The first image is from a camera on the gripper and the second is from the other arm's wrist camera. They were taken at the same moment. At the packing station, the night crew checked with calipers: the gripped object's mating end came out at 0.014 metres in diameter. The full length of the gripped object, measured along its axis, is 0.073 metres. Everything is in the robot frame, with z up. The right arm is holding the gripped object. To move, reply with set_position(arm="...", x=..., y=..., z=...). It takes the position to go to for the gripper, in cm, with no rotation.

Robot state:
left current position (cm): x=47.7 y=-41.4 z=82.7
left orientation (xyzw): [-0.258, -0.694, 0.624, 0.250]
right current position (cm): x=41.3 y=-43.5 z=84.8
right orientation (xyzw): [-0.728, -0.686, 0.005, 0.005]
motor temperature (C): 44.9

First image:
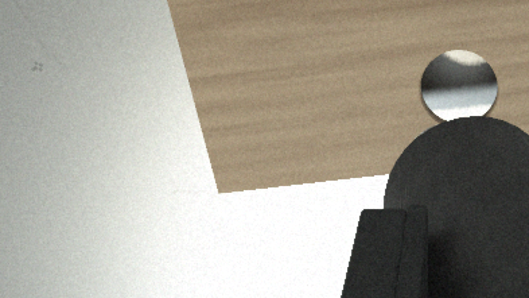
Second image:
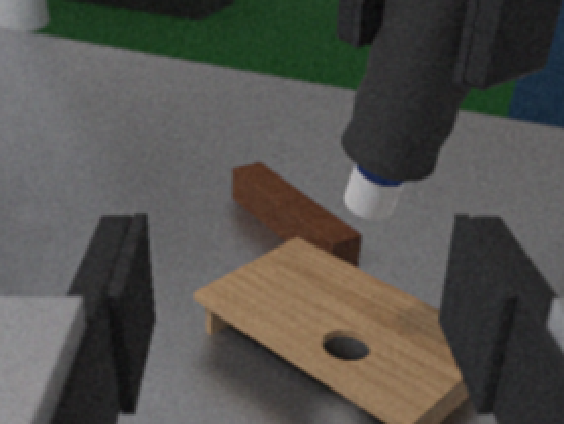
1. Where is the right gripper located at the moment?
x=41.3 y=-43.5 z=84.8
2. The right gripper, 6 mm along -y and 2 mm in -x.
set_position(arm="right", x=41.1, y=-44.1, z=84.8)
